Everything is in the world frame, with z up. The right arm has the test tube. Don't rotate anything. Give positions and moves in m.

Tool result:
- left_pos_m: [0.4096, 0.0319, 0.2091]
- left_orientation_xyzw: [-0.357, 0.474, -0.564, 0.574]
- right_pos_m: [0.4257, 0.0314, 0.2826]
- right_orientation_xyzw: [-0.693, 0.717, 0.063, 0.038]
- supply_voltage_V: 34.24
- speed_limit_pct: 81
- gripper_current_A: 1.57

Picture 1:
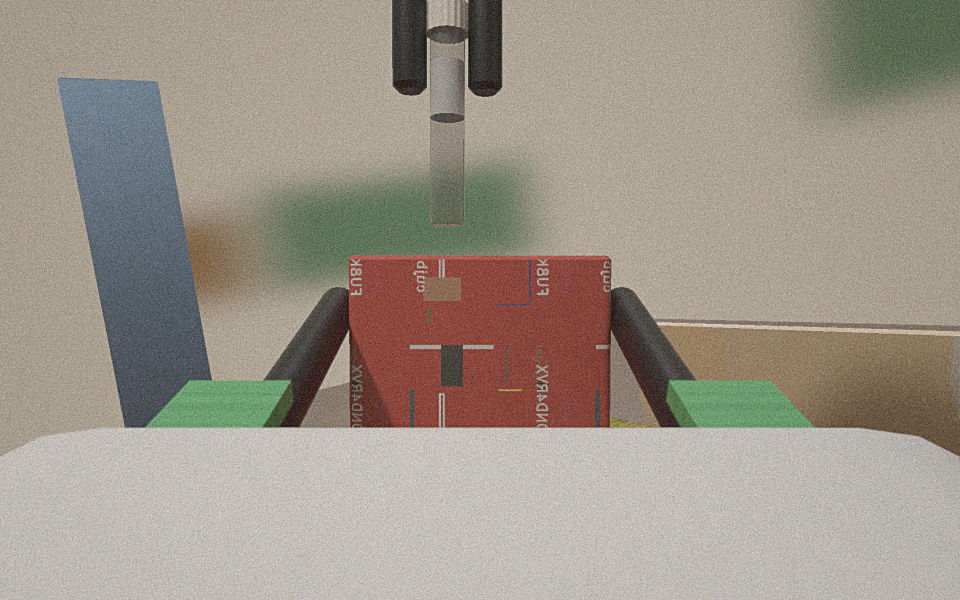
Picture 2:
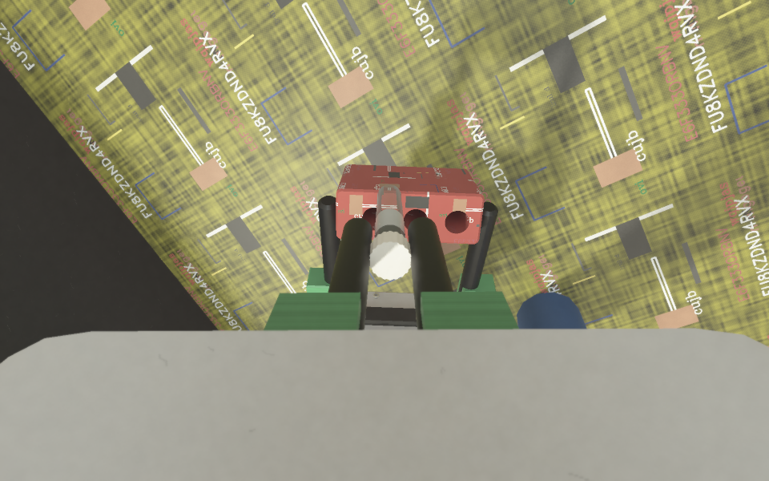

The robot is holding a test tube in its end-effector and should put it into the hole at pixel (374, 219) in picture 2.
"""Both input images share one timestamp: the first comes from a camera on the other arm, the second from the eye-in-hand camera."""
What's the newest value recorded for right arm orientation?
[-0.693, 0.717, 0.063, 0.038]
